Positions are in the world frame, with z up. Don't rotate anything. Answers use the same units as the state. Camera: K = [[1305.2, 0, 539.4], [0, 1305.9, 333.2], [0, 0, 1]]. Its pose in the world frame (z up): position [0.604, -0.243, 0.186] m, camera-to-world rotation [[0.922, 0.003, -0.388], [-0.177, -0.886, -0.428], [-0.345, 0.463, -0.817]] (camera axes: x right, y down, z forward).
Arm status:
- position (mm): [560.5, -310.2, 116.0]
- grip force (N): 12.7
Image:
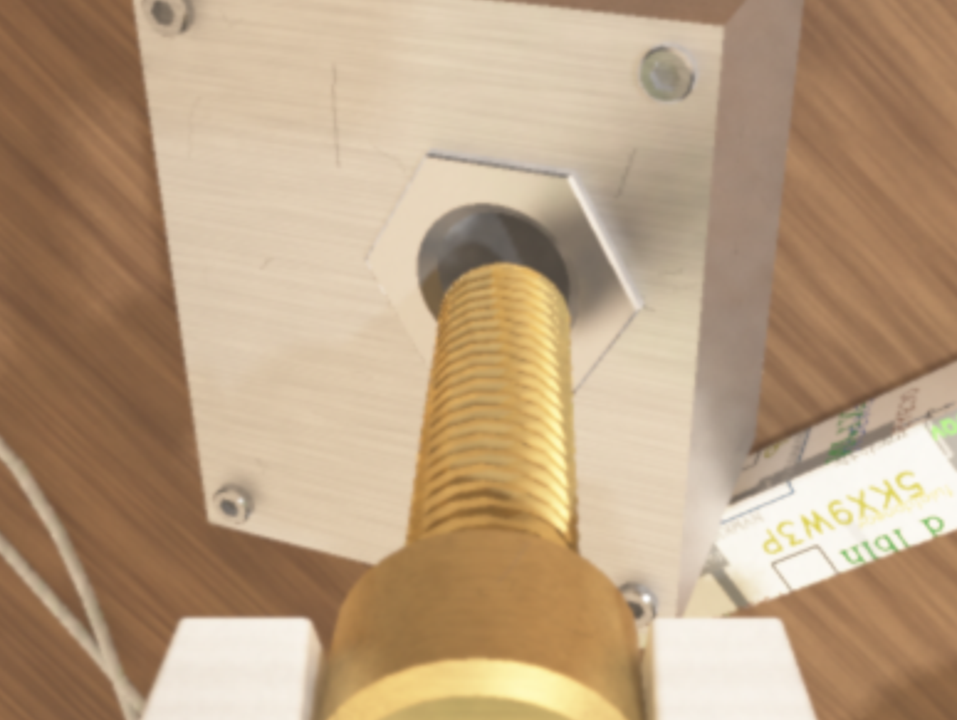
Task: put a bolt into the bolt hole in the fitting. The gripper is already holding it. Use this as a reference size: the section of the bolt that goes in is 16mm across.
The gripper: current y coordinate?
-310.2 mm
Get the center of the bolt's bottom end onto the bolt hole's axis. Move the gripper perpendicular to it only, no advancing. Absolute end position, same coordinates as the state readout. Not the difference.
[558.2, -307.7, 116.0]
